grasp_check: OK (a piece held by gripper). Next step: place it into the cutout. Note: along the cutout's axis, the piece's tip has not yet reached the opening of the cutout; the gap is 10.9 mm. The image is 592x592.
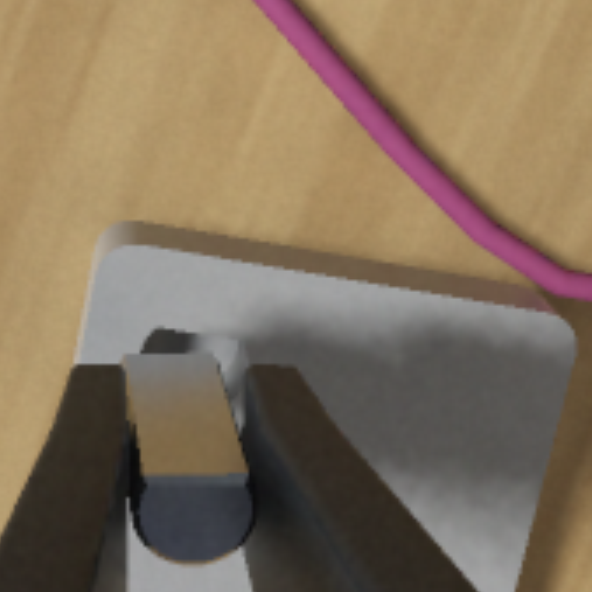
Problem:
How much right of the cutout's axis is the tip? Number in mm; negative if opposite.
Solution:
-3.8

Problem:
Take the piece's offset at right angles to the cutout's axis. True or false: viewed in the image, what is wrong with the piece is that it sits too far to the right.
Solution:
False

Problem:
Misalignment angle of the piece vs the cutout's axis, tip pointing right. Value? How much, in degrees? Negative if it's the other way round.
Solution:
-1

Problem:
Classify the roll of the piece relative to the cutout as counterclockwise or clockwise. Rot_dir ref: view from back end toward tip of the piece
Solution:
counterclockwise

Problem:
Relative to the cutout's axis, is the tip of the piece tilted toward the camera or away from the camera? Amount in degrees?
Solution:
2° toward

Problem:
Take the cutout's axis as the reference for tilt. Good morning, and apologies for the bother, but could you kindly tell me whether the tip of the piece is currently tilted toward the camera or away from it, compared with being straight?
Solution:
Toward

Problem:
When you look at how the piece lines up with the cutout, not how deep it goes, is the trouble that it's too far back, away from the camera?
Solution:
No

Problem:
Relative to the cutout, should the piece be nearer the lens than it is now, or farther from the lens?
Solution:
Farther

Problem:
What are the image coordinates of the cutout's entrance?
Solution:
[193, 365]

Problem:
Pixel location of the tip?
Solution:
[168, 378]

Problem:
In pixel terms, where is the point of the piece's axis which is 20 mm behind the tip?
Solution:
[182, 445]

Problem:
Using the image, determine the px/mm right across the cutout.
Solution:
6.9

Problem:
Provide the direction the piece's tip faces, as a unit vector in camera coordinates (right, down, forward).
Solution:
[-0.04, -0.23, 0.97]

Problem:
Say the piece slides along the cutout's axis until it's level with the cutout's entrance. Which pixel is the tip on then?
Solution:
[163, 349]

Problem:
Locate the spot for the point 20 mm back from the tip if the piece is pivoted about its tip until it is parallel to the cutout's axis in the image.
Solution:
[178, 441]

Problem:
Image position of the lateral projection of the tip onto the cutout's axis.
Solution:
[199, 395]
